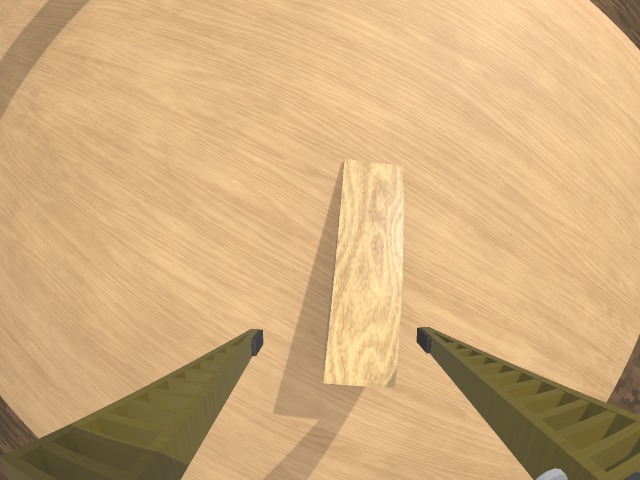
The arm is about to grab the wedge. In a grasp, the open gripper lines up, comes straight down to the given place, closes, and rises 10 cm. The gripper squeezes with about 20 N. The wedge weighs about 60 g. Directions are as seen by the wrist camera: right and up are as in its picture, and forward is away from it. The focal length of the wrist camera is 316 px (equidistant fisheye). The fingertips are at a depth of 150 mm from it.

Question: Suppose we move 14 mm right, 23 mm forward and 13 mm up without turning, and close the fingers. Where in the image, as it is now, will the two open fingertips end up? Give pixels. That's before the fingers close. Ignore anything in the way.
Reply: [293, 302] and [427, 299]

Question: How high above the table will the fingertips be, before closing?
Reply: 11 mm

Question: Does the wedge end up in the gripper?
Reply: Yes.

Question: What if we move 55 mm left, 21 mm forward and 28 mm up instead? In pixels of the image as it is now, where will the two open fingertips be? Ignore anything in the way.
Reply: [178, 274] and [308, 276]

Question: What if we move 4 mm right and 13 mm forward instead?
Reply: [275, 330] and [417, 327]

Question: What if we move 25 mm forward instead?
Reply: [270, 324] and [404, 322]
